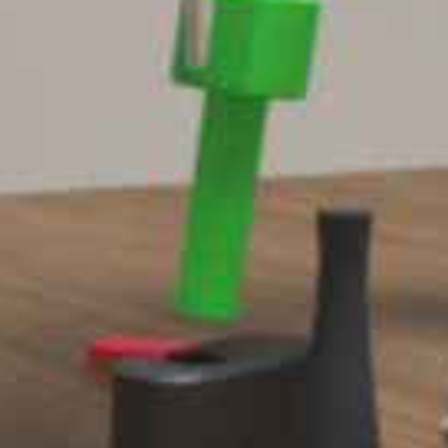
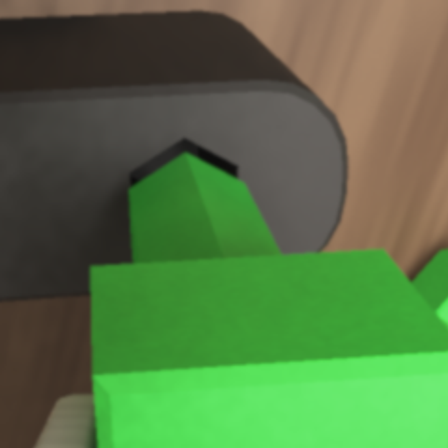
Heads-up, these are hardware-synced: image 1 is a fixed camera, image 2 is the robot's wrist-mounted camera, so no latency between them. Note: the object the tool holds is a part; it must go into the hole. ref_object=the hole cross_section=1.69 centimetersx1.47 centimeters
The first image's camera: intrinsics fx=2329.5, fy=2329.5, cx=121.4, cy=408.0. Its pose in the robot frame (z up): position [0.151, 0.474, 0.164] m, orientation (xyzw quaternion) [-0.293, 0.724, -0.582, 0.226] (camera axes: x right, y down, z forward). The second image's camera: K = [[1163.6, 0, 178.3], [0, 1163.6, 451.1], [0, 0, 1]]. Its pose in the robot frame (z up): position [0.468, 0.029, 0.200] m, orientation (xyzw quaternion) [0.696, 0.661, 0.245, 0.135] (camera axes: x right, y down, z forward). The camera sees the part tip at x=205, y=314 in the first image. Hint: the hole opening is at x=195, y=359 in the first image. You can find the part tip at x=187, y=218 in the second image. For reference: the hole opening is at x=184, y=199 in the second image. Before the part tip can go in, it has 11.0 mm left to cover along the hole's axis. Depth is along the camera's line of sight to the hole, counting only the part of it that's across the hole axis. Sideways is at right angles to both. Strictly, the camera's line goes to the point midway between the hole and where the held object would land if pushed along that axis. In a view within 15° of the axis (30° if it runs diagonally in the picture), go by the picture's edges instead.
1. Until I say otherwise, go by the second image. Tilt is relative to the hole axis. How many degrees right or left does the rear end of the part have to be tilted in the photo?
3° right.
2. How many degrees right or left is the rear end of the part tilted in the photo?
3° left.
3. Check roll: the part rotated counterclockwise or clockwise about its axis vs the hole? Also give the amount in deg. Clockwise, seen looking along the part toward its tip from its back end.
counterclockwise, 1°
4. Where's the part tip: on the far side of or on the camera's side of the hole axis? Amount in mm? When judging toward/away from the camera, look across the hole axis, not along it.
camera's side, 2.0 mm
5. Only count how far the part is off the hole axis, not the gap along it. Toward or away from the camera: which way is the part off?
Toward the camera
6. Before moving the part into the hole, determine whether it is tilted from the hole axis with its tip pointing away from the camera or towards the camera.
away
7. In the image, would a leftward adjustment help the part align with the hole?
No
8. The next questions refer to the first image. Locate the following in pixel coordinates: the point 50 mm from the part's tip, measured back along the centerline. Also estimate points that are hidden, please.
x=235, y=110
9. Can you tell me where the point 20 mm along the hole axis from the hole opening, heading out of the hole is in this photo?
x=197, y=278
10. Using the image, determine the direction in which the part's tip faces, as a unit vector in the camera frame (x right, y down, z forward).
[-0.14, 0.97, 0.21]
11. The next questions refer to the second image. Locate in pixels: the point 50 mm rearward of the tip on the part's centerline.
x=232, y=367
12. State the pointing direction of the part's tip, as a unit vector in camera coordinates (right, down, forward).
[-0.07, -0.44, 0.89]
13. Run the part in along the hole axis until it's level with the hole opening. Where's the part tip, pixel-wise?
x=173, y=189
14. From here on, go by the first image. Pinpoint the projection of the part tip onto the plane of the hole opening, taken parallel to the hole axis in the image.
x=204, y=359
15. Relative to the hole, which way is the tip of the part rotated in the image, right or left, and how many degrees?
Left, 7 degrees
